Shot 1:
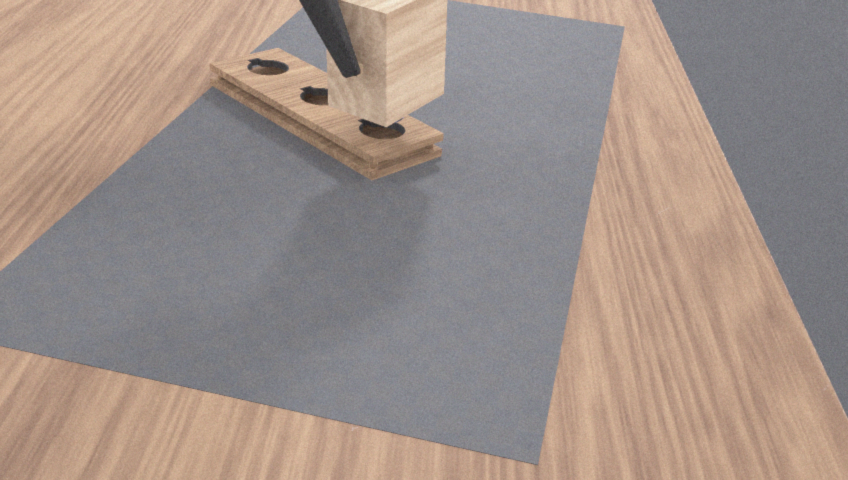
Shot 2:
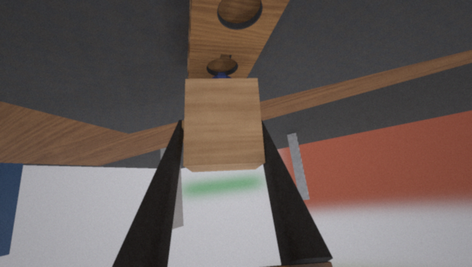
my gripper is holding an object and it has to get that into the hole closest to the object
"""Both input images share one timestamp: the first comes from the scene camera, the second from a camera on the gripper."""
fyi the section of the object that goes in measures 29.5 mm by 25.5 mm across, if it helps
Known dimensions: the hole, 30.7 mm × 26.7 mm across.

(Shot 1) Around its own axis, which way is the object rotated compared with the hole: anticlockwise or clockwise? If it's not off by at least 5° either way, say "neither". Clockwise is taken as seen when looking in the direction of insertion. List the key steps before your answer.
Across its tip, its midline runs from (371, 110) to (402, 121)
Matched to the hole, that would run from (373, 108) to (400, 122)
So it's rolled about 11° anticlockwise
=> Anticlockwise
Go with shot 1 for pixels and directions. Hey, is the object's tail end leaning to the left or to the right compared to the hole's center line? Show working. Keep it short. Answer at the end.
Tip at (386, 115)
50 mm back along its center line: (387, 35)
If it were straight, that would be at (392, 34)
The difference has a component of 5.0 px to the left
At about 1.78 px/mm, that's 5.0 / 1.78 = 2.8 mm
Its tail end leans asin(2.8 / 50) = 3° that way, so its tip points to the right
=> Left
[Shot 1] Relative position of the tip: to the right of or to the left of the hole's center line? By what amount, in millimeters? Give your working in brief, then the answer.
Tip at (386, 115), hole at (382, 129)
Gap along the axis ≈ 10.7 mm
Pushed straight in, it lands at (385, 132)
Its miss has a component of 3.9 px to the right
Scale that way ≈ 1.68 px/mm
Offset = 3.9 / 1.68 = 2.3 mm
=> 2.3 mm right
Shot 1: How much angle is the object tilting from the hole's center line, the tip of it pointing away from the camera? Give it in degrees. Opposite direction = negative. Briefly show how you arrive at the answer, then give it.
Tip at (386, 115)
50 mm back along its center line: (387, 35)
If it were straight, that would be at (392, 34)
The difference has a component of 1.4 px nearer to the camera
At about 0.61 px/mm, that's 1.4 / 0.61 = 2.3 mm
Its tail end leans asin(2.3 / 50) = 3° that way, so its tip points further from the camera
=> 3
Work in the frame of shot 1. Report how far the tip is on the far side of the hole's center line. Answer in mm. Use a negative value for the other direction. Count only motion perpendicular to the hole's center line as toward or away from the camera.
-3.8
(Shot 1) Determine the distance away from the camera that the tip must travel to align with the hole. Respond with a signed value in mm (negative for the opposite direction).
3.8
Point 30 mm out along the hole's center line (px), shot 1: (385, 82)
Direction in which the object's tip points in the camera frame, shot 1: [-0.02, 0.83, 0.55]
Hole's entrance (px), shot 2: (222, 67)
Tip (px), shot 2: (221, 81)
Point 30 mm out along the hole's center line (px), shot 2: (225, 99)
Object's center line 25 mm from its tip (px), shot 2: (222, 107)
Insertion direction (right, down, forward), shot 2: [-0.12, -0.96, 0.26]
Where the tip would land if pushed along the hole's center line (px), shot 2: (220, 70)
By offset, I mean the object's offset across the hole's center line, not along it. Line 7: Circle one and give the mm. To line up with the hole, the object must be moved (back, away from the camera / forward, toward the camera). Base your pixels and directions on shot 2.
Forward, toward the camera, 4.1 mm
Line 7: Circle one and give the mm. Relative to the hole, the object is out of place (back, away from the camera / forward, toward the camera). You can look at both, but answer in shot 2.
Back, away from the camera, 4.1 mm
